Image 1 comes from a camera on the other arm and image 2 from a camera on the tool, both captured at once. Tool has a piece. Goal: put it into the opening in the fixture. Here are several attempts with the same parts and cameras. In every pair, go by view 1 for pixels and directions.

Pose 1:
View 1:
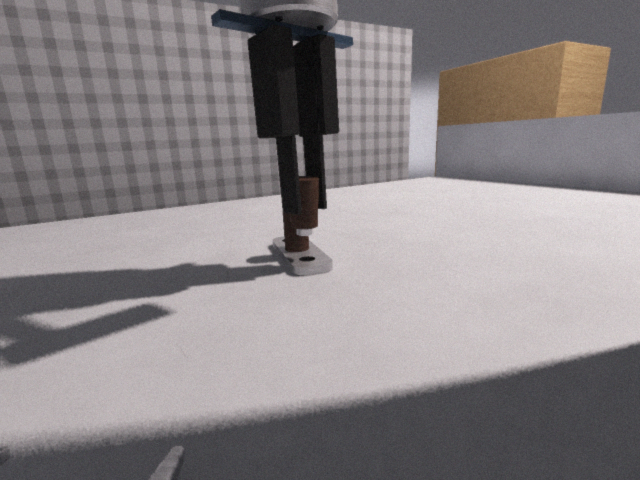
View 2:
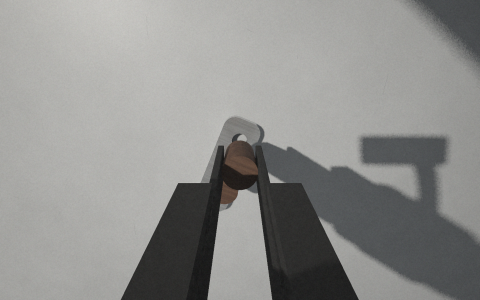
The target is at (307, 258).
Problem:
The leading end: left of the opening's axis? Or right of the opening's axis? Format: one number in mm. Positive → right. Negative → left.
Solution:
-1
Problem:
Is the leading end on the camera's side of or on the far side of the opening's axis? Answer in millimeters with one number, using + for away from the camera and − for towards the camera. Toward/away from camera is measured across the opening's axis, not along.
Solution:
+1
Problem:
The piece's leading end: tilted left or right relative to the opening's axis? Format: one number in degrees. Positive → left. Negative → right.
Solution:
+3
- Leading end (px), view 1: (304, 233)
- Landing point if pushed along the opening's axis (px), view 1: (305, 258)
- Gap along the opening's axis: 20 mm

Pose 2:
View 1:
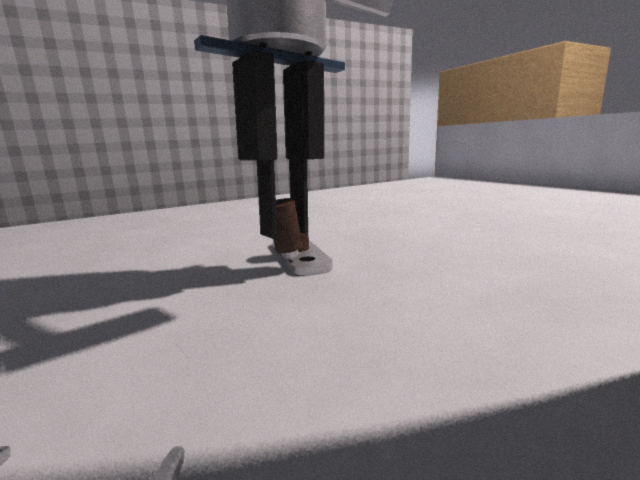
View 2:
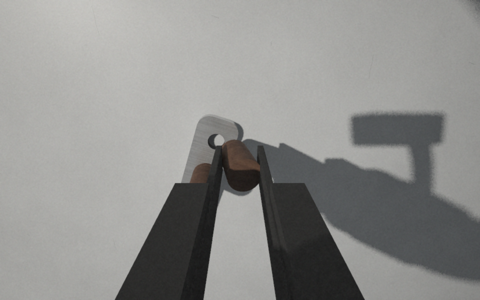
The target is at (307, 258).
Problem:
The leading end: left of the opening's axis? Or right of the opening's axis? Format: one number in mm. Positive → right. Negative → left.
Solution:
-13
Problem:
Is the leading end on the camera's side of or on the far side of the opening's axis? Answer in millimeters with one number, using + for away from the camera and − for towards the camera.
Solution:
-2
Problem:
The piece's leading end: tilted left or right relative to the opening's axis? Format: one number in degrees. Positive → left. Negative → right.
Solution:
-6
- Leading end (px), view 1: (290, 255)
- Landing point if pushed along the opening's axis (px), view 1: (290, 260)
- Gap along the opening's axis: 5 mm

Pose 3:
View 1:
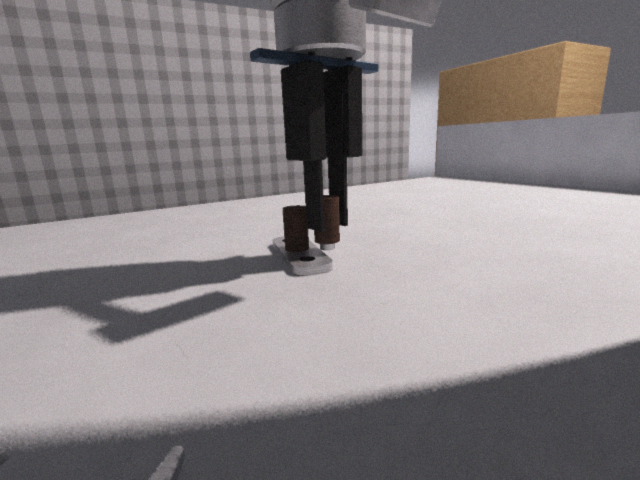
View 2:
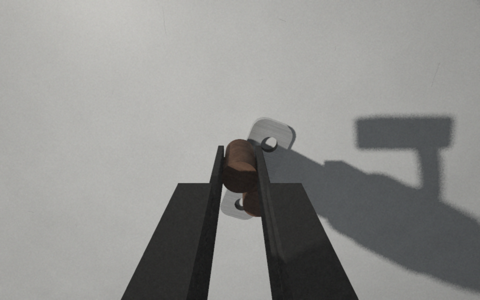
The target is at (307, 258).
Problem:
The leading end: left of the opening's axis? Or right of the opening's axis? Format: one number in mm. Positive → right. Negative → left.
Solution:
+17
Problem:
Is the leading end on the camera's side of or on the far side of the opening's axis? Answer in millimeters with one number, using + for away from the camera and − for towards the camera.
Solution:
+15
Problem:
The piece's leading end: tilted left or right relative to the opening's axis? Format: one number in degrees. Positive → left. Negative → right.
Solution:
0
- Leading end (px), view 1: (327, 248)
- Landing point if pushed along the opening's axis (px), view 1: (327, 251)
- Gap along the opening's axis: 3 mm
